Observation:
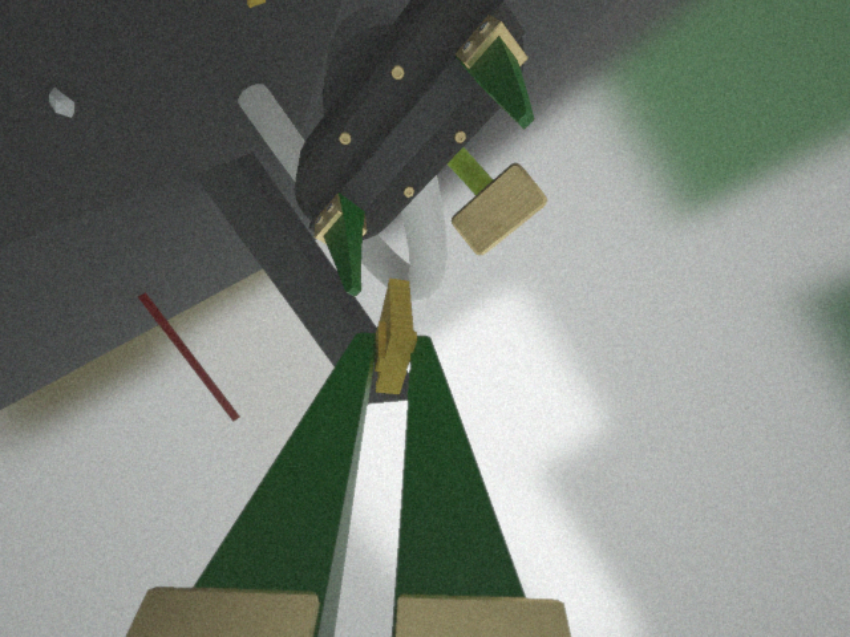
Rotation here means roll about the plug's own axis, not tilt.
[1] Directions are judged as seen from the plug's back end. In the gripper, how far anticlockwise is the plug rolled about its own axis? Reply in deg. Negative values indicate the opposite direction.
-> -11.8
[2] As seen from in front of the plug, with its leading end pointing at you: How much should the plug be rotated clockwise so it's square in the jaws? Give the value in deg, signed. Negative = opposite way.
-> +11.8
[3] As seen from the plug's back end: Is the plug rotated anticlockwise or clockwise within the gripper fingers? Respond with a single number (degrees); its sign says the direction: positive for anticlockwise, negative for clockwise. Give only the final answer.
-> -11.8
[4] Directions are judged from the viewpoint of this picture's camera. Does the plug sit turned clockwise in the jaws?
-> yes
